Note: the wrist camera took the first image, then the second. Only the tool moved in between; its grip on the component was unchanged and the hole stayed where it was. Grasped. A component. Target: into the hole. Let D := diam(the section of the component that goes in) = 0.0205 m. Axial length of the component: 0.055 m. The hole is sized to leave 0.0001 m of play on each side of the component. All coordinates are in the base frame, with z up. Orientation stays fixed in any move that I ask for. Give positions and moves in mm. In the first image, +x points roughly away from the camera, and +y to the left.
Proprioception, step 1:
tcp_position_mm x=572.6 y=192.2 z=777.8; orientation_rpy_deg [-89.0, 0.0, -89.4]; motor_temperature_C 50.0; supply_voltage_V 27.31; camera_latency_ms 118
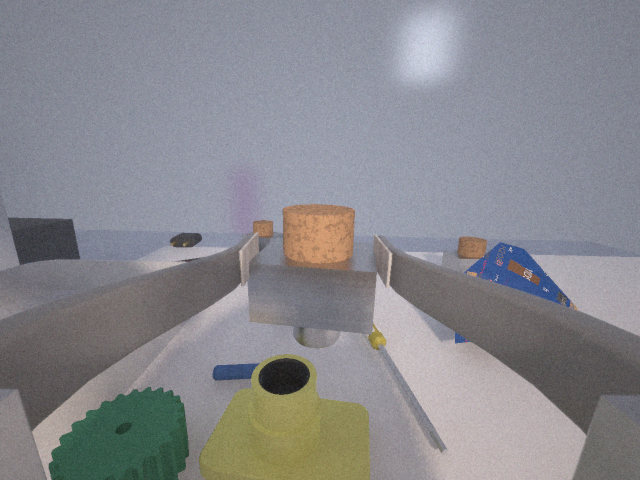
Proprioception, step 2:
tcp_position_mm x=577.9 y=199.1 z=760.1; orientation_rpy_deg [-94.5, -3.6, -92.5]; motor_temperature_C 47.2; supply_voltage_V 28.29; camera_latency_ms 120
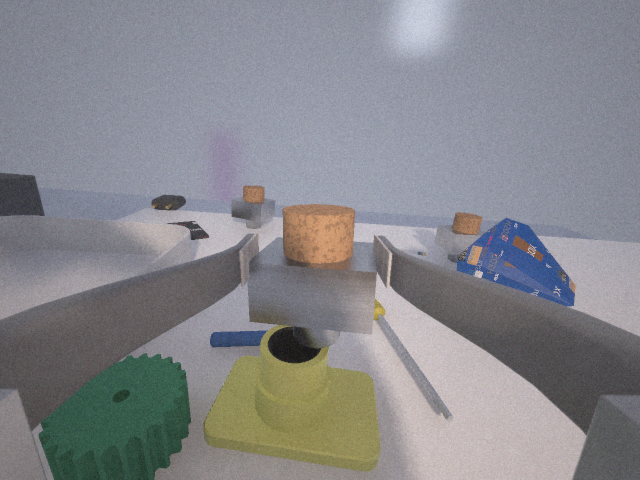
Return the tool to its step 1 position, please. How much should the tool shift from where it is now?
x=-5.3 y=-6.9 z=17.7
